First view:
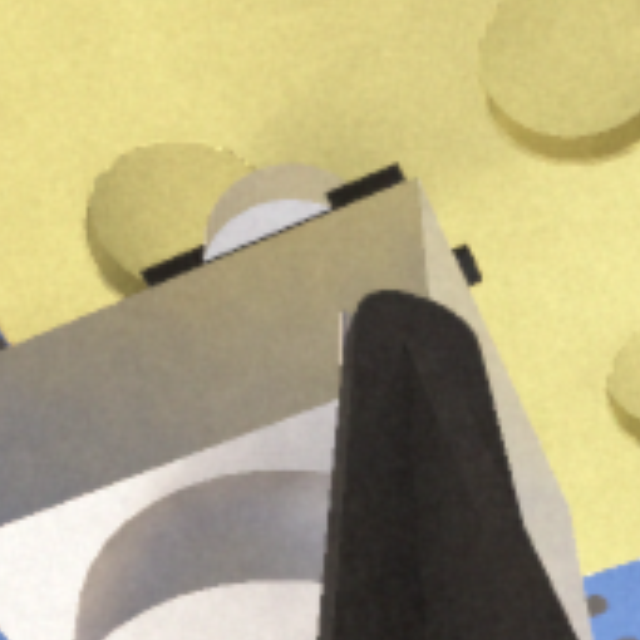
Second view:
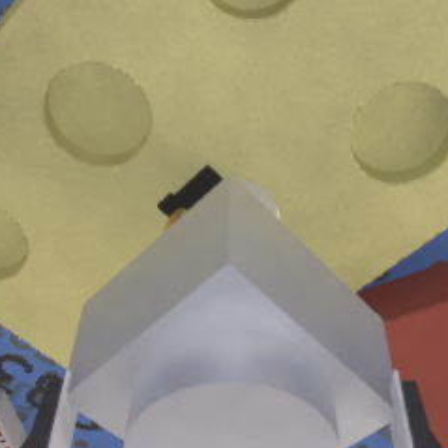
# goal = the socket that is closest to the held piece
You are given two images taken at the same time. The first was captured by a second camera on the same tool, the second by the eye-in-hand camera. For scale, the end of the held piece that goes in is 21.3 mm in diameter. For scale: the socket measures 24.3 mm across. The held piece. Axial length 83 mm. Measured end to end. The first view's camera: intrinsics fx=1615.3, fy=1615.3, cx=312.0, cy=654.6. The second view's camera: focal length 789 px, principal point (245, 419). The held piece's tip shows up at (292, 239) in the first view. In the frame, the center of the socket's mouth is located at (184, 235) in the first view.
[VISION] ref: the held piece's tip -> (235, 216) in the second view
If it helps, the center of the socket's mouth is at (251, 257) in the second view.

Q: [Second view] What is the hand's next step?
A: Move the held piece 4.0 mm right and 12.6 mm farther from the camera. Then push it straight in.
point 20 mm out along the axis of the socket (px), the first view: (174, 327)
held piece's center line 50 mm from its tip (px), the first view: (287, 501)
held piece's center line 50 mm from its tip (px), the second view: (233, 343)
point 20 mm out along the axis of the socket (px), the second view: (252, 303)
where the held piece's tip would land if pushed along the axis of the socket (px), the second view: (235, 214)
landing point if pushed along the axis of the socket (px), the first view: (292, 236)
